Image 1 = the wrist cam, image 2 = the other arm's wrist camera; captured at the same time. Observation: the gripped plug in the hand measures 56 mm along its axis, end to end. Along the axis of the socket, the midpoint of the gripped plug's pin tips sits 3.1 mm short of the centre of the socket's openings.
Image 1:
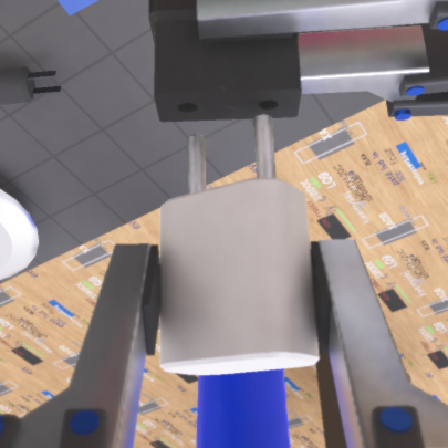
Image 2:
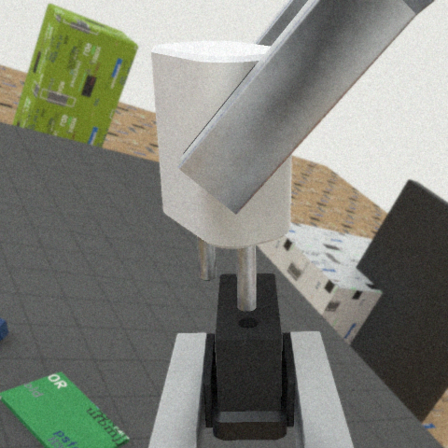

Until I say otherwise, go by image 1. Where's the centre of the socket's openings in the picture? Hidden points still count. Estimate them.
(227, 106)
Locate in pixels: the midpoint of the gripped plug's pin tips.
(228, 127)
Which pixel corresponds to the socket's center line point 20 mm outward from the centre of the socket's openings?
(230, 185)
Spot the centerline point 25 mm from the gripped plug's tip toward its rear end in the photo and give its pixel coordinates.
(232, 226)
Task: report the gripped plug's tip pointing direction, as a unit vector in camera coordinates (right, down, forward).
[-0.02, -0.93, 0.38]
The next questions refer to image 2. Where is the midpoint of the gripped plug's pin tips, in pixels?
(226, 292)
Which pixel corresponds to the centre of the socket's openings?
(247, 303)
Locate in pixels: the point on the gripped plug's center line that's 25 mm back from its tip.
(223, 194)
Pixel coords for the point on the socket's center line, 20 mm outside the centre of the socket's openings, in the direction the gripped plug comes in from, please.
(246, 227)
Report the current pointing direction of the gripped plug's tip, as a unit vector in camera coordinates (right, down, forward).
[0.02, 0.90, 0.44]
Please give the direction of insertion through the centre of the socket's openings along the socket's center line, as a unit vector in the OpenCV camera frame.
[0.02, 0.90, 0.43]
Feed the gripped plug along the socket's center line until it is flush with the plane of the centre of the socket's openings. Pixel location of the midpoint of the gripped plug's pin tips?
(226, 303)
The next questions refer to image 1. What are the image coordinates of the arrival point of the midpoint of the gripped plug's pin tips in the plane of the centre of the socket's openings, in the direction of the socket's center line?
(228, 115)
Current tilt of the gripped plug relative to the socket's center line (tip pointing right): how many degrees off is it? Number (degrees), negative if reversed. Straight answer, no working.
-1
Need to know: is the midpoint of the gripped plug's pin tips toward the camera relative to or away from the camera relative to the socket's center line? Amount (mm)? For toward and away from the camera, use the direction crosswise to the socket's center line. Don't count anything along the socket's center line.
5.2 mm away
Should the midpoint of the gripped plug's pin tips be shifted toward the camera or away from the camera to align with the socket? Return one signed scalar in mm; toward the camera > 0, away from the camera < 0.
5.2
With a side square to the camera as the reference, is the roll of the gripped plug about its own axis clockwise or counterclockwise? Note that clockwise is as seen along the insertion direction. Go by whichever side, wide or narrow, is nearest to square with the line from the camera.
counterclockwise
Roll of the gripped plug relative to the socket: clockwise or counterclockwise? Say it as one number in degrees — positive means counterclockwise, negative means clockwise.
32
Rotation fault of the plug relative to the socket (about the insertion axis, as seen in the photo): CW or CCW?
CCW
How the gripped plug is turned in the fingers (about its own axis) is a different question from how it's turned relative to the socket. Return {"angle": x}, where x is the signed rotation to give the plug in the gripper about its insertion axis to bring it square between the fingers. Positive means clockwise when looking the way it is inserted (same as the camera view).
{"angle": 32}
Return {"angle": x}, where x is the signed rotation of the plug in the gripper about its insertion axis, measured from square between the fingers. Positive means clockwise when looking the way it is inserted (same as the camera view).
{"angle": -32}
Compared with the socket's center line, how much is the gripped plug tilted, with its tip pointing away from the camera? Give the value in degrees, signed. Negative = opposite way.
0
